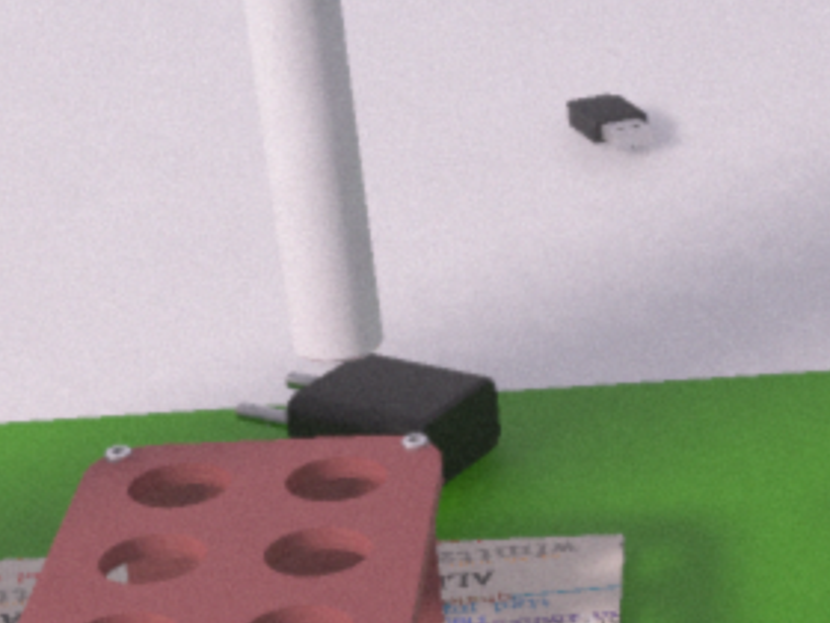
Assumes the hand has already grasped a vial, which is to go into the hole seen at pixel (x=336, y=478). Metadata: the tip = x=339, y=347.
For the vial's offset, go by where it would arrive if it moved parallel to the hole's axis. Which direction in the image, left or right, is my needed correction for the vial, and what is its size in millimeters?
Left, 3.2 mm

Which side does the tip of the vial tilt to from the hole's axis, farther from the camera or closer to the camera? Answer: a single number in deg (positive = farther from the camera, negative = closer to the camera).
-1

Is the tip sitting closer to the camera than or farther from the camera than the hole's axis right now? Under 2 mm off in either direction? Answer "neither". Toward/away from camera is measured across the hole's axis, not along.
closer

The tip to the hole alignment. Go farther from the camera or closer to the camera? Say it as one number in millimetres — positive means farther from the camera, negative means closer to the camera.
16.3

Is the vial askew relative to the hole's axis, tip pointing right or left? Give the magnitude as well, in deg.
right, 1°

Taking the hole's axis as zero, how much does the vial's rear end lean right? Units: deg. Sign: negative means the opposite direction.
-1

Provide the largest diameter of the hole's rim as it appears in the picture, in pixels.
103 px

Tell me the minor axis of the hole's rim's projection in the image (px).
44 px

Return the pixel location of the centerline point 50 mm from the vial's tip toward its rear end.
x=303, y=81

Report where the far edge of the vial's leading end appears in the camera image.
x=337, y=332

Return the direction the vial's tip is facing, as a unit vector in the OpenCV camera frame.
[0.03, 0.90, 0.43]

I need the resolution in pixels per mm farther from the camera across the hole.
2.3

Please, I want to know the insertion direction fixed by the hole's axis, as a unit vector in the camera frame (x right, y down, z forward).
[0.01, 0.89, 0.45]

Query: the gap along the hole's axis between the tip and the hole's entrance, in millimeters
34.2 mm

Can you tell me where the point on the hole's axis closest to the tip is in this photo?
x=317, y=314

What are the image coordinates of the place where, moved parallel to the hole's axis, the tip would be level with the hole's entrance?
x=357, y=514
